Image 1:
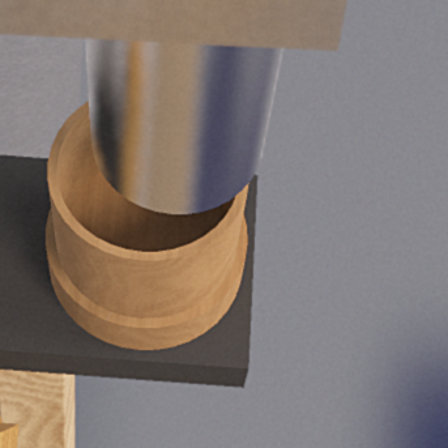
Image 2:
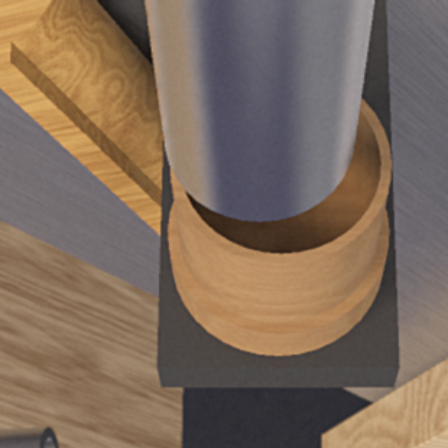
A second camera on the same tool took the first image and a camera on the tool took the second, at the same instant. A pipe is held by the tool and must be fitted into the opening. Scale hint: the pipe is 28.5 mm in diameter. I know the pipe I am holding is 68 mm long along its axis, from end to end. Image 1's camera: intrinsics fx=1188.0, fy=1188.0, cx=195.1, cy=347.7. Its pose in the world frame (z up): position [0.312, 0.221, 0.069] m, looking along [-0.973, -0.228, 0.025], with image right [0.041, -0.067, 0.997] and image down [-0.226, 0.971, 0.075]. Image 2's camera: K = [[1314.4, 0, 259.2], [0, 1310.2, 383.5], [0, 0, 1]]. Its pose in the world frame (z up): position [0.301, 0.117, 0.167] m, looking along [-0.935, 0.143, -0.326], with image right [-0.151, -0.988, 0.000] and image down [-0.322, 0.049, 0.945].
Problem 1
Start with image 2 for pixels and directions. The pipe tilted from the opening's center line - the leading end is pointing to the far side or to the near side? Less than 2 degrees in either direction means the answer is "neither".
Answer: neither

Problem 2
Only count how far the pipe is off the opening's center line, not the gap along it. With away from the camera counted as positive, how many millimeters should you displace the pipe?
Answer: 4.8 mm

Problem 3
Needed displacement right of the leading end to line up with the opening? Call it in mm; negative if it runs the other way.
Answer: +3.3

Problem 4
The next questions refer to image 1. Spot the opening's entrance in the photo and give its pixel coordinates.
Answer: (148, 169)

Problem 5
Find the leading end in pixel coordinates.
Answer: (177, 137)

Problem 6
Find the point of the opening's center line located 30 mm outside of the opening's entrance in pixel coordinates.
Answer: (151, 71)

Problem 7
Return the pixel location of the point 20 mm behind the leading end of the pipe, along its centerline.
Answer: (182, 65)

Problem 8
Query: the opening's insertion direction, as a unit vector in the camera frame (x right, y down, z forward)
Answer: [-0.05, 0.37, 0.93]

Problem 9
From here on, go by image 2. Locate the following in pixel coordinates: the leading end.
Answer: (259, 135)

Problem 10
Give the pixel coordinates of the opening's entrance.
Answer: (280, 162)

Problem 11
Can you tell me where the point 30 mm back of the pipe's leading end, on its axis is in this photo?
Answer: (259, 17)

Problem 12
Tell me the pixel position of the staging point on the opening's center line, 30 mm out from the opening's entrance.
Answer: (284, 59)

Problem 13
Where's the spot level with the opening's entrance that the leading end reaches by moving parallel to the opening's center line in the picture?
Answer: (259, 188)

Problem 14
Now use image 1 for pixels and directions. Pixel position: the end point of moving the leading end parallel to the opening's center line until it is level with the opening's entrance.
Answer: (174, 188)
